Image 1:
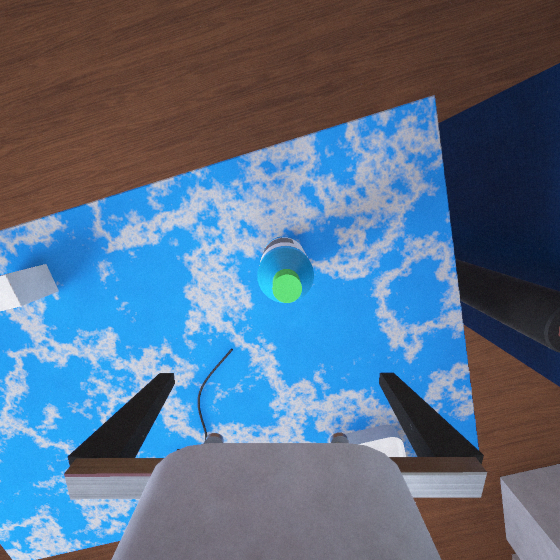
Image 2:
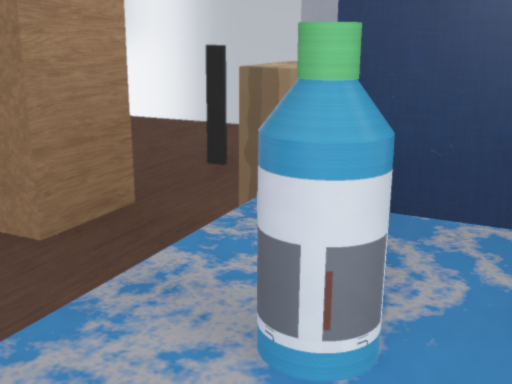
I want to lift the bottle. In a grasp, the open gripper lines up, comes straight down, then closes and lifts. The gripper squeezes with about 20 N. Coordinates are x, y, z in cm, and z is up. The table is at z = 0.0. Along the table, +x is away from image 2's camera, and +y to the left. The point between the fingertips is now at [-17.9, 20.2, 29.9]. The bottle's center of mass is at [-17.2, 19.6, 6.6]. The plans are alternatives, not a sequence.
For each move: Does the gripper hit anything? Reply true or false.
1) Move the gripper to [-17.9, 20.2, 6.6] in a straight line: true
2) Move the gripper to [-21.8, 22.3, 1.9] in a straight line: true
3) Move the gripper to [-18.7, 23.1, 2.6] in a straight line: true
